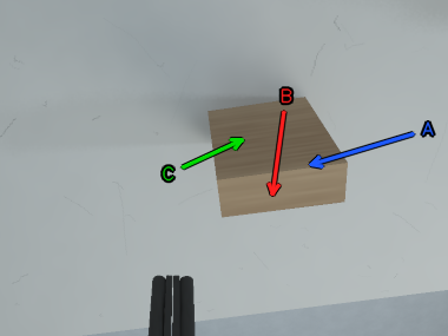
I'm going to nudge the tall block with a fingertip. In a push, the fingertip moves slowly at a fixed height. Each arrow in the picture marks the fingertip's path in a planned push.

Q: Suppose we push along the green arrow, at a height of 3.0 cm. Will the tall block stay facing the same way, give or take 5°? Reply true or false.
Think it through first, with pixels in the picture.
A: The push goes from (183, 167) to (241, 140).
In the picture, it goes mostly right.
The center of mass is at (267, 150). Projected to the push's height, it's at (264, 142).
The push's line passes above the center of mass.
Pushing right, above the center of mass, turns it clockwise.
Answer: false
